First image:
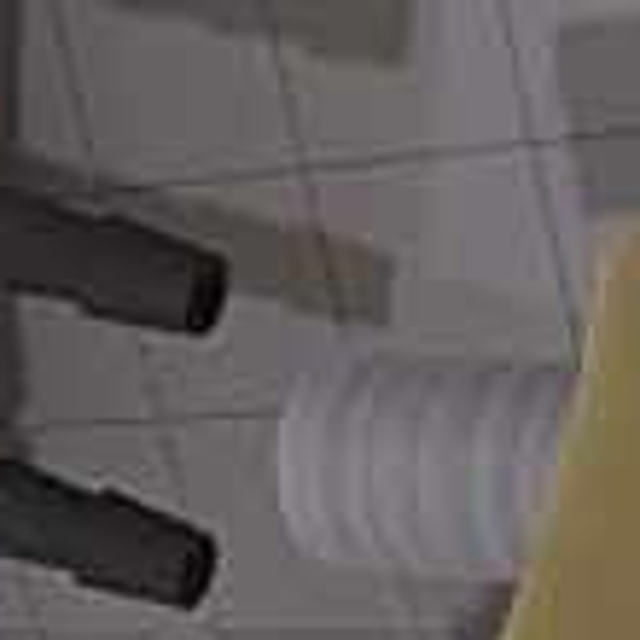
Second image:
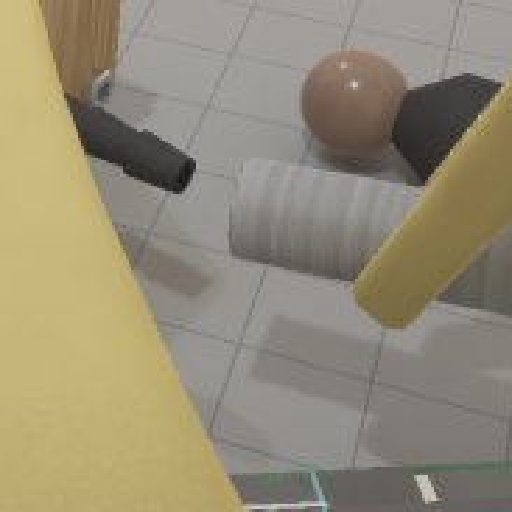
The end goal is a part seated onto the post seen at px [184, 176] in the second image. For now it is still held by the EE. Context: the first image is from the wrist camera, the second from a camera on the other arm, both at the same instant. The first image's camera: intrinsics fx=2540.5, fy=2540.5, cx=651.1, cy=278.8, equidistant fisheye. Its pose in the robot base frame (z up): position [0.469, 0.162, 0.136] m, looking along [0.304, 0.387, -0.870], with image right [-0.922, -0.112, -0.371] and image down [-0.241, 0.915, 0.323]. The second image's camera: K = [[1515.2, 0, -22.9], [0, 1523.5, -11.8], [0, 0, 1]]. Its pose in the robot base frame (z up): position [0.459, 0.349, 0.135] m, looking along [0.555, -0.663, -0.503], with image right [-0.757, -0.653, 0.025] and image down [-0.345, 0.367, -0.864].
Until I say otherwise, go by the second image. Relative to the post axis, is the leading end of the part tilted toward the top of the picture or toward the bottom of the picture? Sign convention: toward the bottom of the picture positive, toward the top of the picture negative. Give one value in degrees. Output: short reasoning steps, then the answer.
Leading end at x=242, y=206
20 mm back along its center line: x=424, y=243
If it were straight, that would be at x=404, y=287
The difference has a component of 49.4 px toward the top of the picture
At about 9.45 px/mm, that's 49.4 / 9.45 = 5.2 mm
Its rear end leans asin(5.2 / 20) = 15° that way, so its leading end points toward the bottom of the picture
Final answer: 15
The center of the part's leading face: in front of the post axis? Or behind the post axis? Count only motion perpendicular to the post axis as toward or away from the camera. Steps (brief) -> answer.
The second image: leading end at x=242, y=206, post at x=184, y=176
The first image: leading end at x=337, y=458, post at x=208, y=296
Let g be the gap along the axis, d the offset away from the second image's camera, and s the offset downward in the second image
s ≈ 0.2 mm
In the second image it looks 7.3 mm out along the axis: 0.92 g + 0.4 d = 7.3
In the first image it looks 6.5 mm across the axis (down is positive): -0.97 d + 0.23 s = 6.5
Solving: g = 10.8 mm, d = -6.7 mm
Final answer: In front
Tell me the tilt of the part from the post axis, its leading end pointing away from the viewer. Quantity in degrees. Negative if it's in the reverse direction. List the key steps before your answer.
If it were straight, the part would be seen about 69° from end-on
It's seen about 77° from end-on
Its rear end leans 77 - 69 = 8° away from the viewer, so its leading end points toward the viewer
Final answer: -8
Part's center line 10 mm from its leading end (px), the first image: x=494, y=469
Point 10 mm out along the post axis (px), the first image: x=366, y=341
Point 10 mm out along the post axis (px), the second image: x=255, y=212
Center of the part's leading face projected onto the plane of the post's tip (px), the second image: x=163, y=167
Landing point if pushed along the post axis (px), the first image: x=165, y=406
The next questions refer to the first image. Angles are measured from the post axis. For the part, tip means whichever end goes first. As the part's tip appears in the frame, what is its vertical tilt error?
Tip tilted down
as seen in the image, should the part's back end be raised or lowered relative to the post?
it should be lowered.
